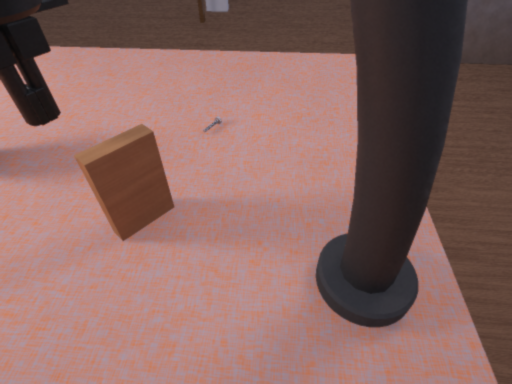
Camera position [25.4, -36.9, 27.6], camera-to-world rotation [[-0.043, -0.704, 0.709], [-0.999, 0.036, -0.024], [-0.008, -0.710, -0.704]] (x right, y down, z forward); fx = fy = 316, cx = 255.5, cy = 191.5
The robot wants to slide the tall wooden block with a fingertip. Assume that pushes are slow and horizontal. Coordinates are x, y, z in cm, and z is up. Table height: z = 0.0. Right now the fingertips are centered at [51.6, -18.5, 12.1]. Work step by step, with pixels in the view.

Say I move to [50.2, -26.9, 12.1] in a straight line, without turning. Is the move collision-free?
Path of the gripper's tip: [44, 118] to [133, 124]
Height above the table: 12.1 cm to 12.1 cm
Nothing is in the way.
Answer: Yes.
